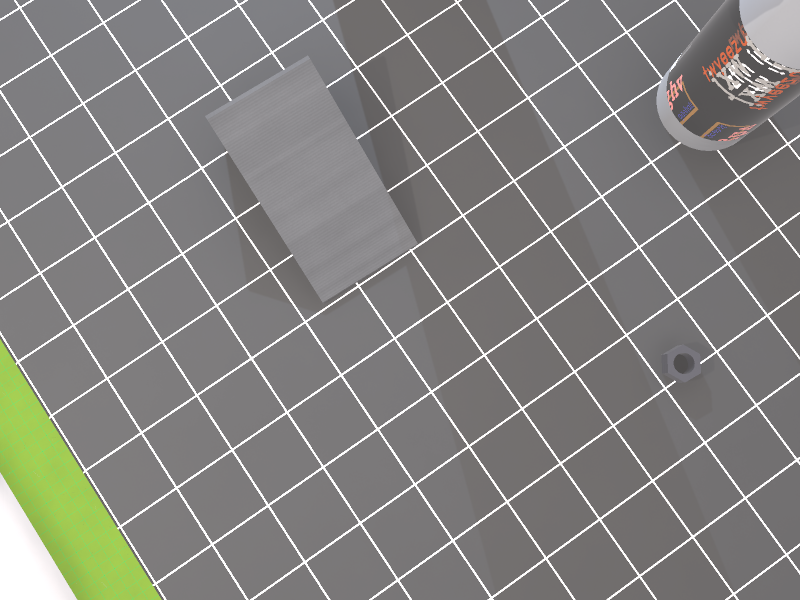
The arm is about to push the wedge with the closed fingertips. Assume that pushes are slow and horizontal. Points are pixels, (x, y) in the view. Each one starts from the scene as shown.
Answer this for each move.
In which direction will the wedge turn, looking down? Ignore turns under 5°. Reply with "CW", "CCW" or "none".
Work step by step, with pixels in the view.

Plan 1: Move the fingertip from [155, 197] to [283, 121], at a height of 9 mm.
Center of mass: [302, 163]
Looking along the push, its line passes 25 mm left of the center of mass.
Pushing on the left turns it clockwise.
Answer: CW

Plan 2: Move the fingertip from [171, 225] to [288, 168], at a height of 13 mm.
Center of mass: [302, 163]
Looking along the push, its line passes 1 mm left of the center of mass.
That leaves almost no lever to turn it.
Answer: none

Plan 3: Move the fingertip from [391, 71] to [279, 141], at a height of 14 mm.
Center of mass: [302, 163]
Looking along the push, its line passes 15 mm right of the center of mass.
Pushing on the right turns it counterclockwise.
Answer: CCW

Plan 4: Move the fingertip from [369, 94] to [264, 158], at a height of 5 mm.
Center of mass: [302, 163]
Looking along the push, its line passes 15 mm right of the center of mass.
Pushing on the right turns it counterclockwise.
Answer: CCW

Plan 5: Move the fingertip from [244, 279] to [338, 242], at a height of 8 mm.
Center of mass: [302, 163]
Looking along the push, its line passes 43 mm right of the center of mass.
Pushing on the right turns it counterclockwise.
Answer: CCW

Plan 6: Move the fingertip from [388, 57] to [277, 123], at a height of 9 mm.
Center of mass: [302, 163]
Looking along the push, its line passes 26 mm right of the center of mass.
Pushing on the right turns it counterclockwise.
Answer: CCW

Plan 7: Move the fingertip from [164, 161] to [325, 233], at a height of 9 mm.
Center of mass: [302, 163]
Looking along the push, its line passes 27 mm right of the center of mass.
Pushing on the right turns it counterclockwise.
Answer: CCW
